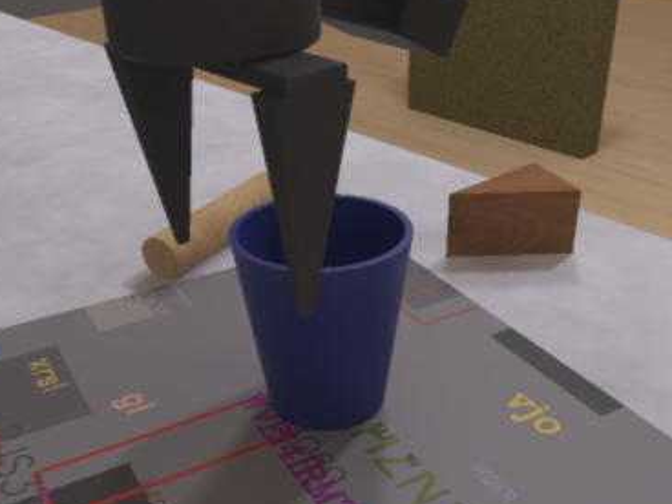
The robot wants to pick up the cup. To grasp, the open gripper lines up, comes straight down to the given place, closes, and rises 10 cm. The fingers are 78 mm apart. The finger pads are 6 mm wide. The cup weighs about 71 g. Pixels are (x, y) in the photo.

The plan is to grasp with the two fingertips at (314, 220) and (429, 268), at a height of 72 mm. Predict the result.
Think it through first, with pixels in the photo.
Way in: clear.
The fingers overlap it by 20 mm from their tips.
They meet a corner or a slope.
That's too steep for friction to hold.
Answer: It slips out as the fingers close.
